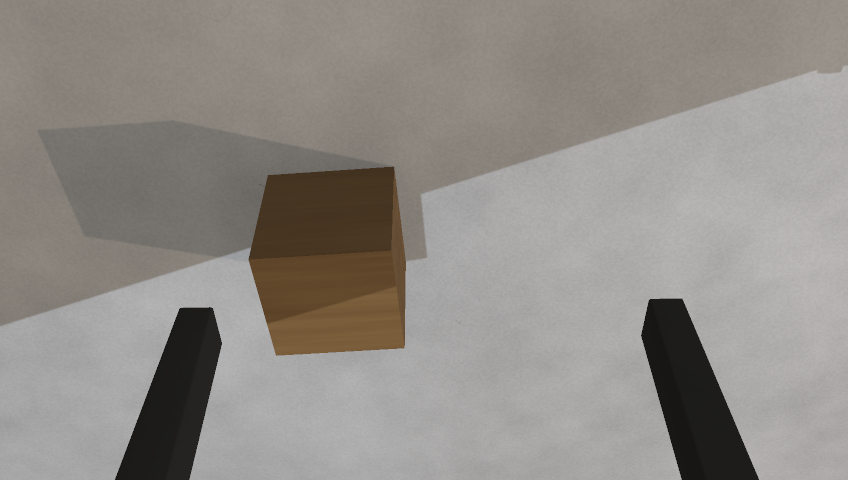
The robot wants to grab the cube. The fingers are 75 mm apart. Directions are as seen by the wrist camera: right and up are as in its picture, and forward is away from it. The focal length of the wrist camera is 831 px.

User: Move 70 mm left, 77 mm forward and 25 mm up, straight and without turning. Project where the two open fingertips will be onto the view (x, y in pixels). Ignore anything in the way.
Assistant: [30, 203] and [309, 197]

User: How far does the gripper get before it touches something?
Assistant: About 71 mm
